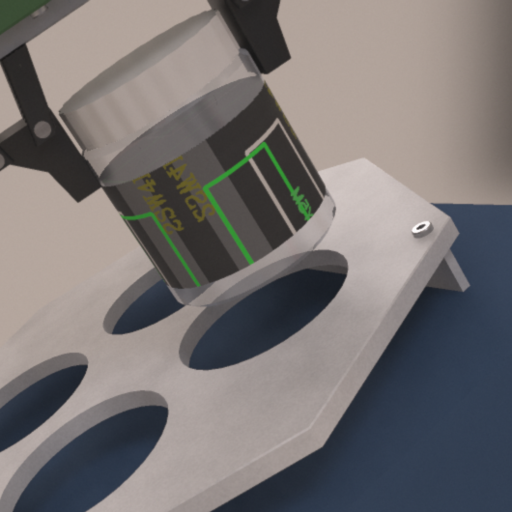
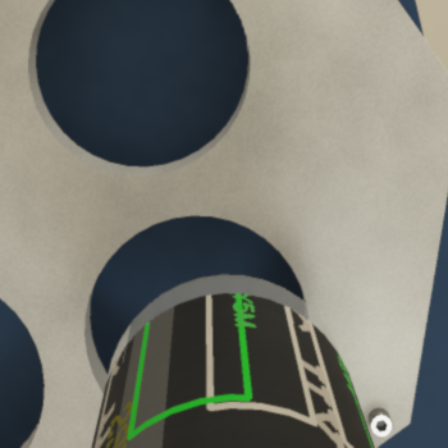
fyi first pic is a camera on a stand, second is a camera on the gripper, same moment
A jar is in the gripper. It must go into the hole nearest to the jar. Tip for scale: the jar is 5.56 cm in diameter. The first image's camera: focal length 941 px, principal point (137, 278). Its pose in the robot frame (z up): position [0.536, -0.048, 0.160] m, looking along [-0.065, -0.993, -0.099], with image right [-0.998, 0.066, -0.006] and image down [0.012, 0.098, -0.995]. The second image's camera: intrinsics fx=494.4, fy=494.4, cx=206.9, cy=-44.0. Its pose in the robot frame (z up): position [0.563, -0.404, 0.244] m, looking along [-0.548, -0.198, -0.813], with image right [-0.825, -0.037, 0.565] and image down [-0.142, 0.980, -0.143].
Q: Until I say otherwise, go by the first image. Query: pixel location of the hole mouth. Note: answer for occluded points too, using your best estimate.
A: (260, 307)
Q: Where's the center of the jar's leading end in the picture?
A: (255, 253)
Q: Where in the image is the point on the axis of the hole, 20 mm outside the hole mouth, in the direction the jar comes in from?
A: (227, 255)
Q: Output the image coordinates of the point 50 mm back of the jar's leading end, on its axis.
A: (169, 114)
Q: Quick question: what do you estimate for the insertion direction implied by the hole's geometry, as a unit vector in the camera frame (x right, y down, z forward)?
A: [0.54, 0.79, 0.29]
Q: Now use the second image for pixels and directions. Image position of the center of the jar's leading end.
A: (227, 389)
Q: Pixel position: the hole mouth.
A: (197, 329)
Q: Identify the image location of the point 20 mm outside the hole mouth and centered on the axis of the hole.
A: (195, 394)
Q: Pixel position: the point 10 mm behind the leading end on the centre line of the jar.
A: (229, 430)
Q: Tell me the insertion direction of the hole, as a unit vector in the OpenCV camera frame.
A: [-0.01, 0.02, 1.00]
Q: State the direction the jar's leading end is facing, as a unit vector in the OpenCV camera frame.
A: [-0.01, 0.00, 1.00]
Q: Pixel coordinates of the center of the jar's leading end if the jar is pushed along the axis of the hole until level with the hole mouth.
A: (224, 336)
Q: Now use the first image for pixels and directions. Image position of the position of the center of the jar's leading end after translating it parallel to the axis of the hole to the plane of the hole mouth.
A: (282, 295)
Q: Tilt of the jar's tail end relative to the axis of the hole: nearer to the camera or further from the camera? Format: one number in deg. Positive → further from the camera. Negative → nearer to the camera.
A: -1
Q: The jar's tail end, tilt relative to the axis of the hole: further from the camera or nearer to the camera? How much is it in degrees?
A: Nearer, 1°
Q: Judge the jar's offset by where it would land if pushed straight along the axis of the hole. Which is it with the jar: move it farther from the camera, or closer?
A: Move it farther from the camera, 0.9 mm.
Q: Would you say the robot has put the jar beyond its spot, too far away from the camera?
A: No
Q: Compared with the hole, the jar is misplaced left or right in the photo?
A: Right
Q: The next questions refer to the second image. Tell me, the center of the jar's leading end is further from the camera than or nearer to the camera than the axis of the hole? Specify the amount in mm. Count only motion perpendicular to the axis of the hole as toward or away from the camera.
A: Further, 2.1 mm
